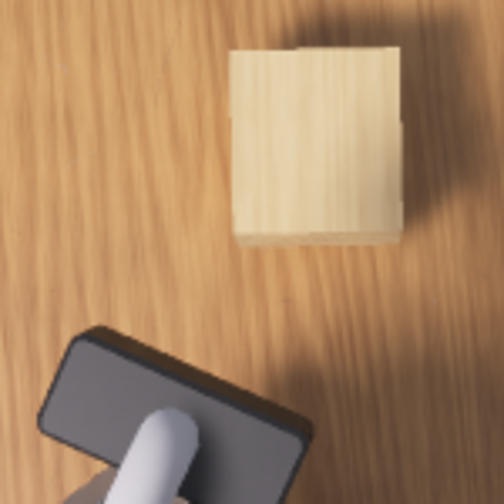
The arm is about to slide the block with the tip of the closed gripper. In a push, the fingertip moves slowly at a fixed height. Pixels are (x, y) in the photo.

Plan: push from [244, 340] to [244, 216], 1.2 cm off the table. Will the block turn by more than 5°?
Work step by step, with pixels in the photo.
In the photo, it goes mostly up.
The center of mass is at [316, 150].
The push's line passes left of the center of mass.
Pushing up, left of the center of mass, turns it clockwise.
Answer: Yes.
